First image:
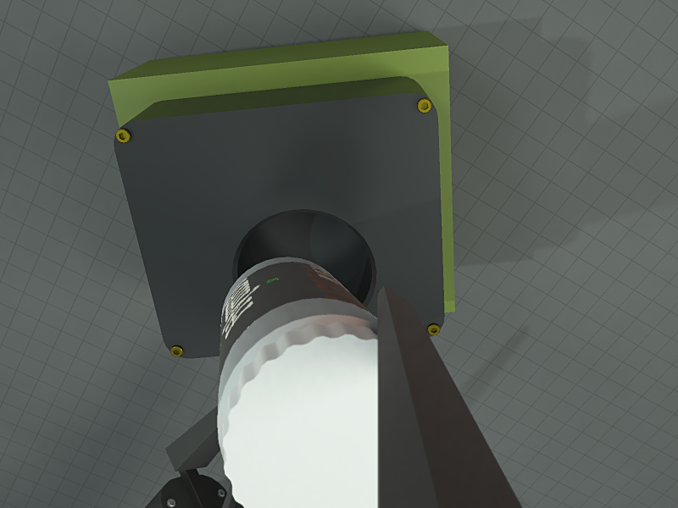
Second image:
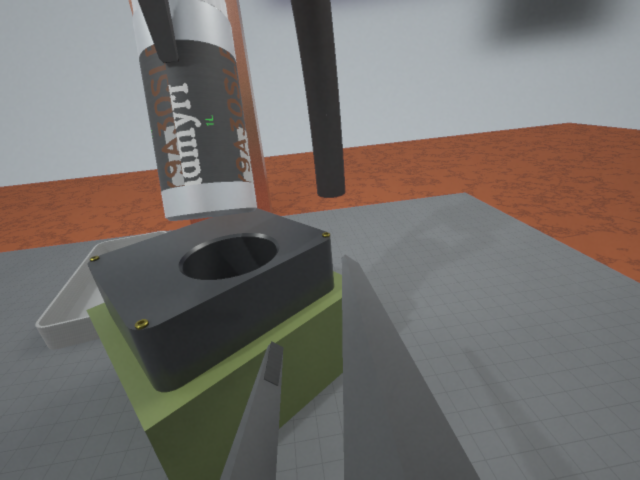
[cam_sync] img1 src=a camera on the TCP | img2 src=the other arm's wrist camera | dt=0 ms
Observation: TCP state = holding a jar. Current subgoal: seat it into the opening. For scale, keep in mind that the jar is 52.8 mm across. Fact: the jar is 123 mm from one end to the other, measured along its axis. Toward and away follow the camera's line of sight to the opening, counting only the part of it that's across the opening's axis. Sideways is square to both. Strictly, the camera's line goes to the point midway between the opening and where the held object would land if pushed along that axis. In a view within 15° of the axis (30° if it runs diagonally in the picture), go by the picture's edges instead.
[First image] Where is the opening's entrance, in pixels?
(304, 276)
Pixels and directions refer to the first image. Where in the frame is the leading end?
(285, 319)
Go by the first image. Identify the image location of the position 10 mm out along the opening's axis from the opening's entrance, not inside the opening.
(303, 286)
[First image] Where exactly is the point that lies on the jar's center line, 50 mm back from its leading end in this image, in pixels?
(299, 352)
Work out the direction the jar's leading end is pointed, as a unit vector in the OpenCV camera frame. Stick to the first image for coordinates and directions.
[-0.18, -0.12, 0.98]
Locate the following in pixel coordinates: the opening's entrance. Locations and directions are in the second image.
(230, 253)
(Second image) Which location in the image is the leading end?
(213, 216)
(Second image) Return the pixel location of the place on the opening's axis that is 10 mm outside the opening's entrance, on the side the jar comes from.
(227, 239)
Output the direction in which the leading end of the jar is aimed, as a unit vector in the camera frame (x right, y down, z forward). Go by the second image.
[0.12, 0.99, 0.09]
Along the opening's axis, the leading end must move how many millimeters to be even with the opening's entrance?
29.9 mm
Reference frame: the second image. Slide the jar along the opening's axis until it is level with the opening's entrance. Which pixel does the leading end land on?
(224, 259)
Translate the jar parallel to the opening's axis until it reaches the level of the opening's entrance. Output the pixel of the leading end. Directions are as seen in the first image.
(290, 285)
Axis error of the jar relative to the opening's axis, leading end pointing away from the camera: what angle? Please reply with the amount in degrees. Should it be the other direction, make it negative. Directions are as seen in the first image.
+19
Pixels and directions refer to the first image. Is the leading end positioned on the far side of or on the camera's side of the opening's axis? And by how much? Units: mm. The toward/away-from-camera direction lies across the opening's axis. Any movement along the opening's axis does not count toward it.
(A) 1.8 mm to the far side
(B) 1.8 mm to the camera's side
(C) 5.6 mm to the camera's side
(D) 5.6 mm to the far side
D
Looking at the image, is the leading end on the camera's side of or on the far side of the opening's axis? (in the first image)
Far side
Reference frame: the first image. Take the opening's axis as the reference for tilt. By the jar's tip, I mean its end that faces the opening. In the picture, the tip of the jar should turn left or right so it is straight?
right
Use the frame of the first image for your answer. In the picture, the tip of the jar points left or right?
left
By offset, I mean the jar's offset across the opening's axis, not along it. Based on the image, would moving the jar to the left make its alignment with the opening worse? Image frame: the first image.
Yes
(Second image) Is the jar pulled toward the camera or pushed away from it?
pulled
